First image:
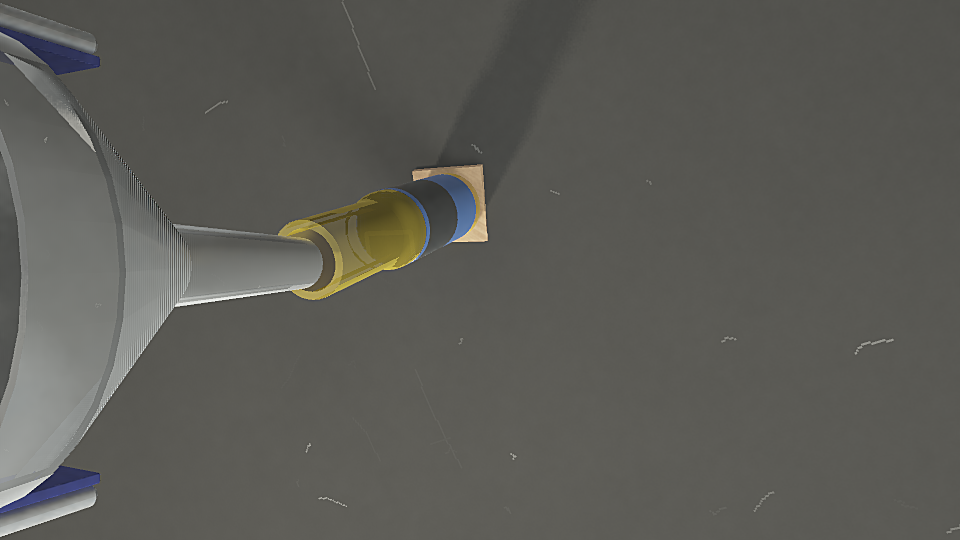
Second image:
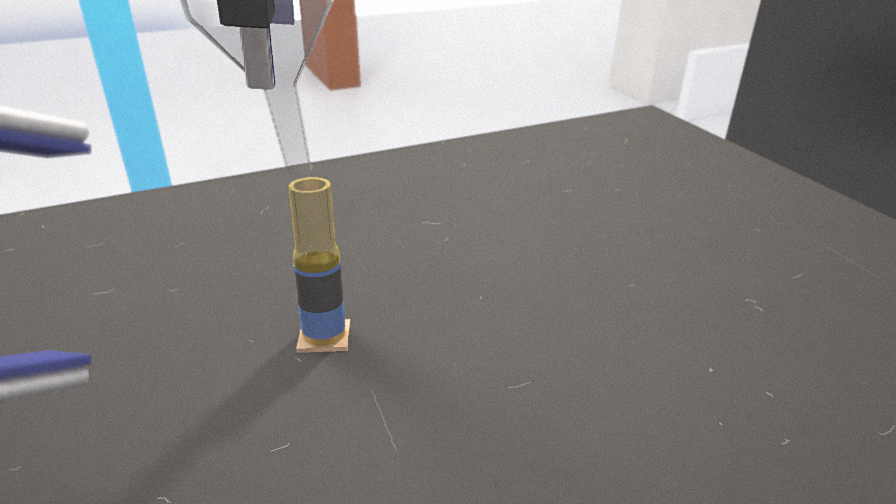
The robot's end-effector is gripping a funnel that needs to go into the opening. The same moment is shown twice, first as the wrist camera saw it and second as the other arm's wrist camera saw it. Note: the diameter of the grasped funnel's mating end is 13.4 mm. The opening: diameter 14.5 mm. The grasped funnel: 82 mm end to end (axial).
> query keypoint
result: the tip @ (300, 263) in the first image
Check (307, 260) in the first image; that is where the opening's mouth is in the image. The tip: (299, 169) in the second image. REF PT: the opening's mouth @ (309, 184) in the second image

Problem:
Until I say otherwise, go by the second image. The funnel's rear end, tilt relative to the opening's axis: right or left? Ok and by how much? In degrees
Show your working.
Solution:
Tip at (299, 169)
50 mm back along its center line: (274, 61)
If it were straight, that would be at (287, 52)
The difference has a component of 13.5 px left
At about 2.61 px/mm, that's 13.5 / 2.61 = 5.2 mm
Its rear end leans asin(5.2 / 50) = 6° that way, so its tip points right
=> left, 6°
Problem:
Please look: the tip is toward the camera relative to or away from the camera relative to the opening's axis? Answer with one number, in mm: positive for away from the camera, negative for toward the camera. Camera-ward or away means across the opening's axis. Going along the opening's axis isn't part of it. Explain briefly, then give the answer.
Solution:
The second image: tip at (299, 169), opening at (309, 184)
The first image: tip at (300, 263), opening at (307, 260)
Let g be the gap along the axis, d the offset away from the second image's camera, and s the offset to the right in the second image
s ≈ -3.8 mm
In the second image it looks 6.8 mm out along the axis: 0.93 g + 0.36 d = 6.8
In the first image it looks 0.1 mm across the axis (down is positive): 0.99 d - 0.13 s = 0.1
Solving: g = 7.5 mm, d = -0.4 mm
=> -0.4
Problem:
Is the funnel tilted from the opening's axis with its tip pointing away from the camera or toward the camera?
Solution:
away
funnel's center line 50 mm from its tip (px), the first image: (101, 266)
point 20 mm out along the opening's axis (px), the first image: (247, 283)
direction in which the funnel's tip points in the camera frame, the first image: [0.30, -0.02, 0.95]
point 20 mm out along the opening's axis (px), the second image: (305, 141)
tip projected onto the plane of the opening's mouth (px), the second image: (300, 185)
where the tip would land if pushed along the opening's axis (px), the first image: (320, 255)
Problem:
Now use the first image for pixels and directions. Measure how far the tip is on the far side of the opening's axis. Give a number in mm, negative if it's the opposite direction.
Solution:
-3.8
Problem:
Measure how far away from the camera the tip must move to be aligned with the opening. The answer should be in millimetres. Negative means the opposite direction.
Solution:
3.8
